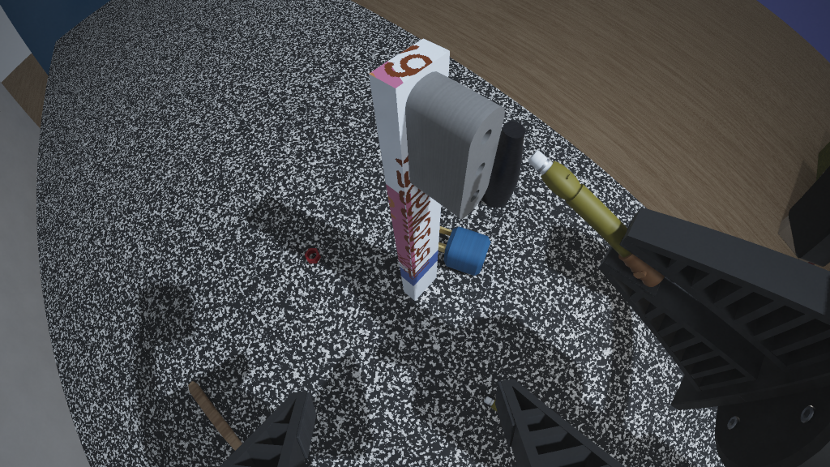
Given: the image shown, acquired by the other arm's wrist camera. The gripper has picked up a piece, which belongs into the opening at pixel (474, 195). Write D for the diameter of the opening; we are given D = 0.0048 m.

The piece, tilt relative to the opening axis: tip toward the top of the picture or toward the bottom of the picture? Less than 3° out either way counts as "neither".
up
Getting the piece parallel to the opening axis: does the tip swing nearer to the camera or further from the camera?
further
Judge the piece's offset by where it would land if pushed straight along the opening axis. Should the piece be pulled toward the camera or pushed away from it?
pushed
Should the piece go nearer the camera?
No
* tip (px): (532, 155)
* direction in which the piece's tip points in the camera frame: [-0.76, -0.64, 0.02]
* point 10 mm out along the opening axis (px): (499, 213)
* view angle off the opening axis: 75°
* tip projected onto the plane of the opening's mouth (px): (493, 131)
